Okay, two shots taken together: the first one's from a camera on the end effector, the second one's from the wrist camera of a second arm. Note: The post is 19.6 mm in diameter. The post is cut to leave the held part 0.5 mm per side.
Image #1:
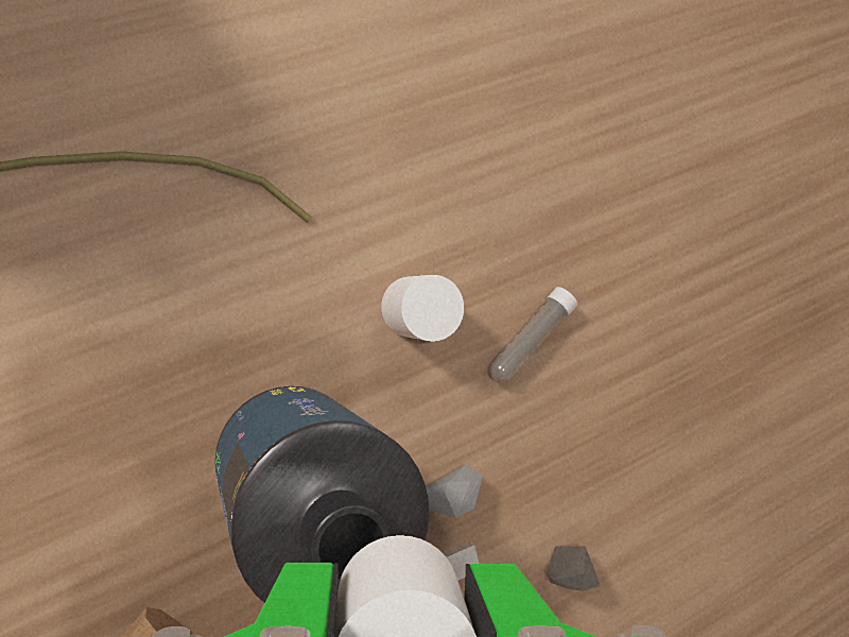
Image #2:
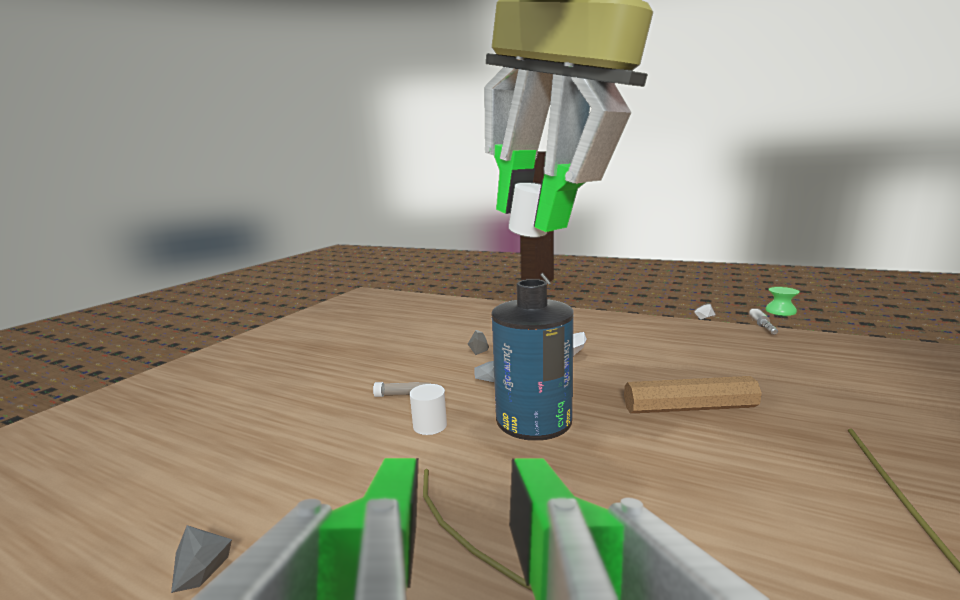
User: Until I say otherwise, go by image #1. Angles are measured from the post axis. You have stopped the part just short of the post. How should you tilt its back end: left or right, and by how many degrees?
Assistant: Right, 14°
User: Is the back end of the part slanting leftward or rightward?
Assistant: It slants leftward.
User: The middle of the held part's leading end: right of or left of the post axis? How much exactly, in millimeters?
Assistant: Right, 1.2 mm
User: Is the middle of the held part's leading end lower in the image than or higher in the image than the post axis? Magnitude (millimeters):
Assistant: Higher, 1.8 mm
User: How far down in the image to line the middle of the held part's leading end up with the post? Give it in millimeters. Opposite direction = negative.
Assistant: 1.8
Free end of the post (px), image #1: (351, 546)
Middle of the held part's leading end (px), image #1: (398, 595)
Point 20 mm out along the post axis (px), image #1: (373, 577)
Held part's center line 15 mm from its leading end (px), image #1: (402, 630)
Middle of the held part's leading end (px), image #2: (527, 230)
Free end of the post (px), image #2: (531, 282)
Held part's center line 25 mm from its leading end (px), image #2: (534, 190)
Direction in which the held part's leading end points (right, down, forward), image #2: [-0.12, 0.88, 0.46]
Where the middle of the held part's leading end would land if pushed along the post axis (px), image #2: (528, 283)
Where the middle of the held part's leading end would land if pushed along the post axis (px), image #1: (356, 538)
